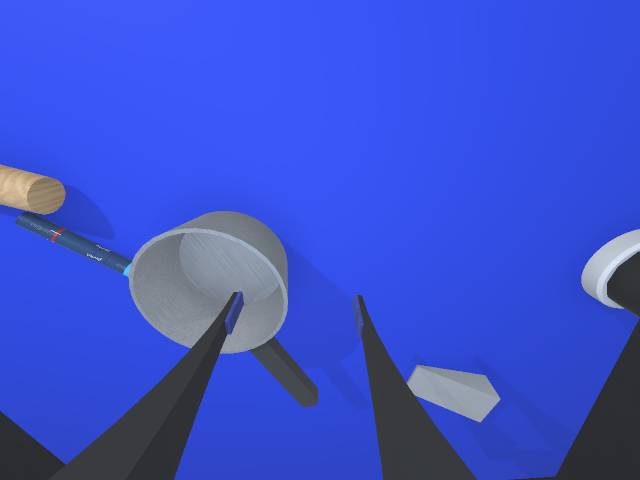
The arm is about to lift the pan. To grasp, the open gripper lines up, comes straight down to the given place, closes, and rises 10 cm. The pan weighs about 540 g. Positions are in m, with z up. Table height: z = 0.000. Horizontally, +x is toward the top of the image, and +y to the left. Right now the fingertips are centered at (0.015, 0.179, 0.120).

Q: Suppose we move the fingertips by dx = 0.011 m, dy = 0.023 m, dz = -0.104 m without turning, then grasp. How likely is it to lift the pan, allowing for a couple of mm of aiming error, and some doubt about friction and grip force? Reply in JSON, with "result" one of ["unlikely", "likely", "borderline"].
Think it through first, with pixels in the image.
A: Open fingertips: (248, 215) and (315, 217)
Their height above the table: 0.016 m
Way in: a finger hits the pan at (232, 236).
Answer: {"result": "unlikely"}
